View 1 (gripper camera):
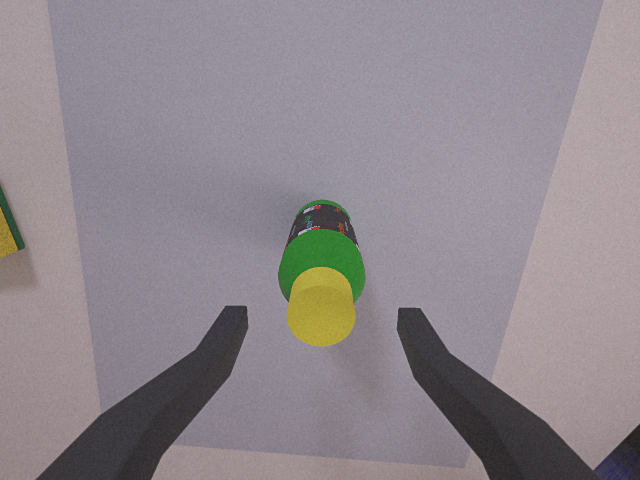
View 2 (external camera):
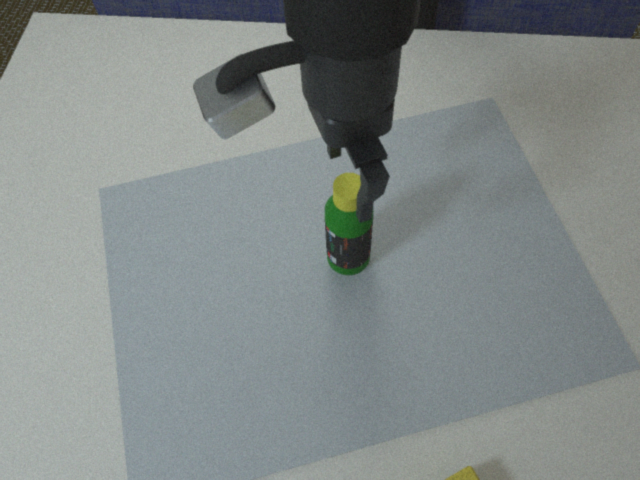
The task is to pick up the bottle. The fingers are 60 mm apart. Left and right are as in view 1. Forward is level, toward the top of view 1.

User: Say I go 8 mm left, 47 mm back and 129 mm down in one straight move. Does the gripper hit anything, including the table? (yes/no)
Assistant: yes
